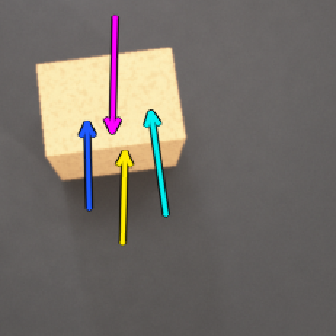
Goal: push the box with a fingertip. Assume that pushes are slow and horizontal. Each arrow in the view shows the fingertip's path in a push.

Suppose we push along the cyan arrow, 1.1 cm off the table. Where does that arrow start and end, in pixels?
From [166, 214] to [150, 112]

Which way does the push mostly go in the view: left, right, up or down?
up

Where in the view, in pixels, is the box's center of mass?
[112, 119]

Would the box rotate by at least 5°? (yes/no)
yes
